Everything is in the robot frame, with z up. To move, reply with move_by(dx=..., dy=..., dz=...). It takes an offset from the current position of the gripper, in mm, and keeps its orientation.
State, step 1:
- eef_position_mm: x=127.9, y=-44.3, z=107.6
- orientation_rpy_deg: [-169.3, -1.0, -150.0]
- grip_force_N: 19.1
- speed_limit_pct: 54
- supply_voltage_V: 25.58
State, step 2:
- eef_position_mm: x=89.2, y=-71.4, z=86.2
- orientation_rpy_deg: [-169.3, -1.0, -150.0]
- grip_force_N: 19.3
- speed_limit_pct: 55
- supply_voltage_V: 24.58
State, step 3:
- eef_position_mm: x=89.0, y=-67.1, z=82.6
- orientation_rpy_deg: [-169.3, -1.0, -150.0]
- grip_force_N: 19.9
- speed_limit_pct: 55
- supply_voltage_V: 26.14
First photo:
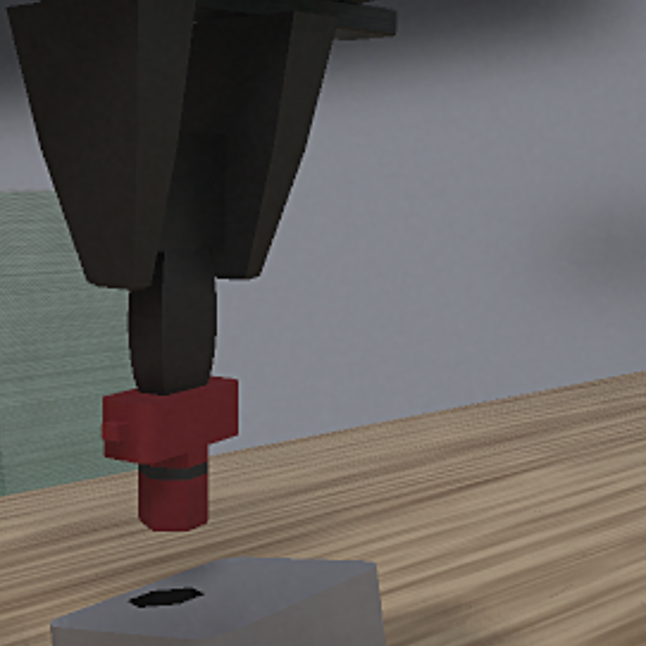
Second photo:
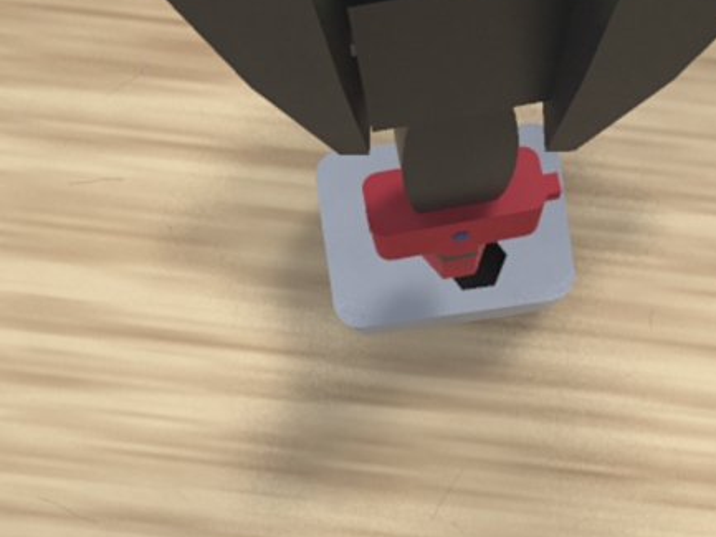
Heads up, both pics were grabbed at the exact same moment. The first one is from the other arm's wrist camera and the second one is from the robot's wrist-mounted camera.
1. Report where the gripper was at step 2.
x=89.2, y=-71.4, z=86.2
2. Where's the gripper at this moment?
x=89.0, y=-67.1, z=82.6
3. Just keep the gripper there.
move_by(dx=0.0, dy=0.0, dz=0.0)
